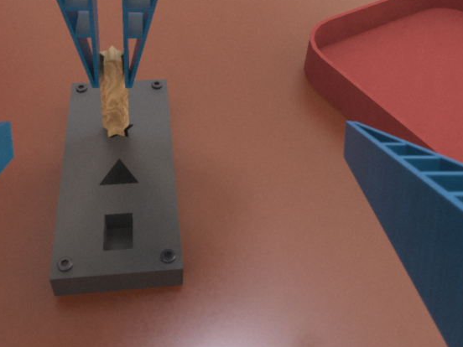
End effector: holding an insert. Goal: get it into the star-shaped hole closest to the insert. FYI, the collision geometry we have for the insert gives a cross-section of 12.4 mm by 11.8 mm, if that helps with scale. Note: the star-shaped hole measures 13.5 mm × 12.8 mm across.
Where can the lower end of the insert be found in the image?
[115, 128]
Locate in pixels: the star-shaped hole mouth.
[119, 128]
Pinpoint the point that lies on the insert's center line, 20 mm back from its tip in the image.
[114, 97]
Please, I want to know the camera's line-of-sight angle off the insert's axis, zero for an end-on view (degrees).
46
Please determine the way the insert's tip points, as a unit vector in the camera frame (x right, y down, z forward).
[-0.09, 0.73, 0.68]
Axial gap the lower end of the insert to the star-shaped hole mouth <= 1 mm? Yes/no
Yes
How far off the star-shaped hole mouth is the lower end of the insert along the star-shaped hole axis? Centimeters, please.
0.0 cm
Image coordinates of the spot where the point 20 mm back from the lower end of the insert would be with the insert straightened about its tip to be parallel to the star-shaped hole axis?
[112, 97]
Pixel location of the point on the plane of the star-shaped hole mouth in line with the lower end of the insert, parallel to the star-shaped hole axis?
[116, 129]
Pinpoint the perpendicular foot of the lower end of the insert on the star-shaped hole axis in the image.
[119, 127]
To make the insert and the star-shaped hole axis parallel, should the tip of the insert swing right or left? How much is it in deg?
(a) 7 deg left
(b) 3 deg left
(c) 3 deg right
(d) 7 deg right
c
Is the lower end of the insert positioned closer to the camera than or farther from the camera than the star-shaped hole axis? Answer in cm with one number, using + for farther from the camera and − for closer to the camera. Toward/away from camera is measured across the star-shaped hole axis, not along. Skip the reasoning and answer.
0.0
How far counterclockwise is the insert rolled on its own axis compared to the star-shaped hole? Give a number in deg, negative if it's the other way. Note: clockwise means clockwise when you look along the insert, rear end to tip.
2
